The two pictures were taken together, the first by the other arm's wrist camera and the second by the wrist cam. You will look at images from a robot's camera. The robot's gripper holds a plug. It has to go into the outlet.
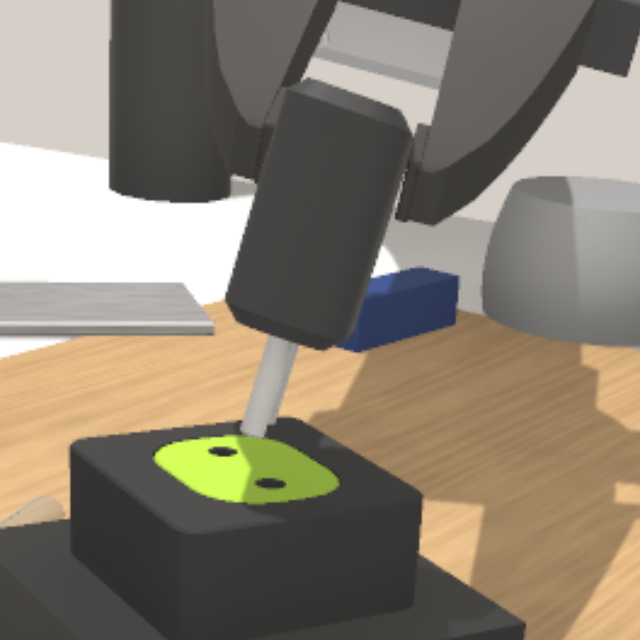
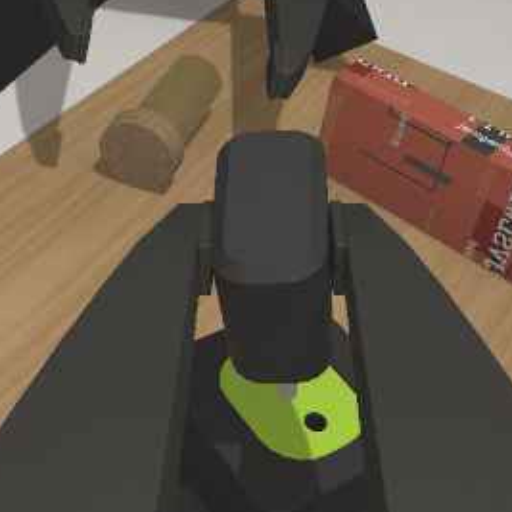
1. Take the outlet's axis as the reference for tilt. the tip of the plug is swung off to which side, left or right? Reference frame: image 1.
left
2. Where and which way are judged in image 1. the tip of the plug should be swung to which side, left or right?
right
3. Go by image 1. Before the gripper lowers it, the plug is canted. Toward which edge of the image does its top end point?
Right
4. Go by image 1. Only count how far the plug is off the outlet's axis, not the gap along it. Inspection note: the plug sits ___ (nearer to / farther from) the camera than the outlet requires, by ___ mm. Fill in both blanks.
Nearer to, 3.8 mm
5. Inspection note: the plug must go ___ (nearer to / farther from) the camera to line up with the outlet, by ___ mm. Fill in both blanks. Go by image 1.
Farther from, 3.8 mm
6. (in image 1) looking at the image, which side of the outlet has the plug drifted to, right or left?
right
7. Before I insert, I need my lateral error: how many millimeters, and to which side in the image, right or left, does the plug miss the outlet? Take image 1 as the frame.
1.8 mm, right
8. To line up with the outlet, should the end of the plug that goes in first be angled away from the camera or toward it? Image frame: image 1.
away
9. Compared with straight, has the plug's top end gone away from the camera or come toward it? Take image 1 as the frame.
Away
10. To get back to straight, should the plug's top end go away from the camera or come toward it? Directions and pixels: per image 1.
Toward
